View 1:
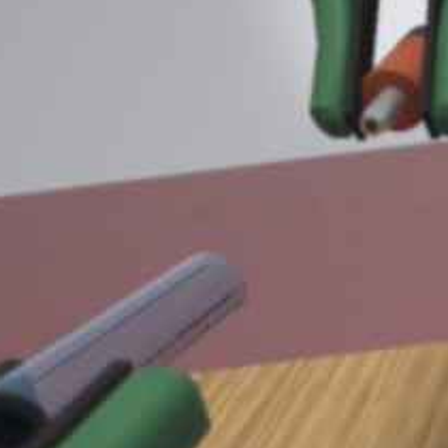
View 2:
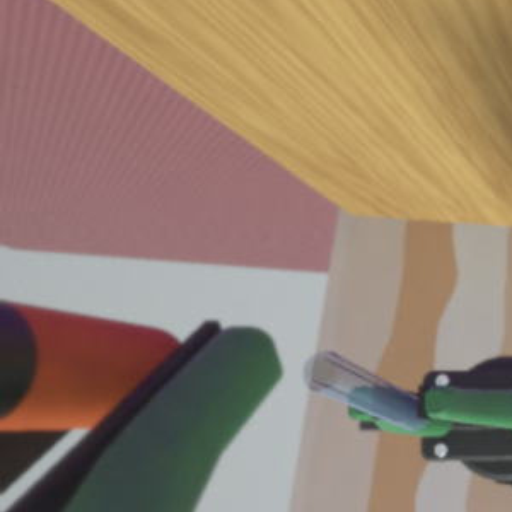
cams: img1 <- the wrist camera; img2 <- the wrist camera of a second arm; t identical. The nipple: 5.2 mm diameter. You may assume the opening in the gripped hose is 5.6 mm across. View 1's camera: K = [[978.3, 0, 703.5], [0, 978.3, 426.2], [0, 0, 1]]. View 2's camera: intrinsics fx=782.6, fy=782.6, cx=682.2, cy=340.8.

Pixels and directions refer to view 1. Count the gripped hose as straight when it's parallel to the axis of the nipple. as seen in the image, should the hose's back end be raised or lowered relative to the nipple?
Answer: it should be lowered.
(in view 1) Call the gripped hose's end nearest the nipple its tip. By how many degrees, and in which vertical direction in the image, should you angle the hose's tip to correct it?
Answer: 10° up
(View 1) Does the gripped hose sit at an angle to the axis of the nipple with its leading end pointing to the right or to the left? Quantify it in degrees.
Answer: 3 degrees left
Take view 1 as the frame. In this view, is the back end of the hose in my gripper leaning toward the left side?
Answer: No
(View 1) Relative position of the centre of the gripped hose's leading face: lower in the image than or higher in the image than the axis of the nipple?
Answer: lower
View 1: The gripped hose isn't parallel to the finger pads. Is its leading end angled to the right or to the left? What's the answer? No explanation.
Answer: left
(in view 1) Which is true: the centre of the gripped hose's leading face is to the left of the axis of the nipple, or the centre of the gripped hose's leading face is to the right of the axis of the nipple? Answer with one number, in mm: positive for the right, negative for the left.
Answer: -9.3
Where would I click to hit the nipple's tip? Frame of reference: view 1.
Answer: [371, 126]
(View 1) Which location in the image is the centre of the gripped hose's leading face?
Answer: [214, 283]
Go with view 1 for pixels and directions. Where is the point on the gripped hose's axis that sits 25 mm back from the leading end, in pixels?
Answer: [135, 341]
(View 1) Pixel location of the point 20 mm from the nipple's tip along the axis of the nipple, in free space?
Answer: [339, 164]
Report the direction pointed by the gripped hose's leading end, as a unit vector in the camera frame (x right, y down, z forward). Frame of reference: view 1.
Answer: [-0.07, -0.41, 0.91]
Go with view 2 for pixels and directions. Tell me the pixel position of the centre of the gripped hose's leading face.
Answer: [322, 370]
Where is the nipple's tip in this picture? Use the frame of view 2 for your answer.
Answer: [218, 383]
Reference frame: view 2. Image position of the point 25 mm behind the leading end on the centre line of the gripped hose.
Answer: [373, 395]
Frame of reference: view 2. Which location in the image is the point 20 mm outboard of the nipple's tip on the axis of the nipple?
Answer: [286, 388]
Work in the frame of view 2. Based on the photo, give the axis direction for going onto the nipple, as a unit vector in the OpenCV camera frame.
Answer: [0.00, -0.10, -0.99]
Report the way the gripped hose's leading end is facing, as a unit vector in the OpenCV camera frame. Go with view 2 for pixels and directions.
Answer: [-0.06, -0.28, -0.96]
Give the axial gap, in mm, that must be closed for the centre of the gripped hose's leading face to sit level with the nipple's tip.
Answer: 53.6 mm
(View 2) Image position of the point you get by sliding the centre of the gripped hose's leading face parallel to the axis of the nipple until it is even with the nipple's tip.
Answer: [157, 347]
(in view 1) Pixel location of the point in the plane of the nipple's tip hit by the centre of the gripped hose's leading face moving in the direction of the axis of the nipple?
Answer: [327, 155]
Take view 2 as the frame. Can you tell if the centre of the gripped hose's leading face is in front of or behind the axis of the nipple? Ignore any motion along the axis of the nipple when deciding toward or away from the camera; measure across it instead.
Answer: behind
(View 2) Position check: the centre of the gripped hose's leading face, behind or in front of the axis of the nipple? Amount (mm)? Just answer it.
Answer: 9.9 mm behind
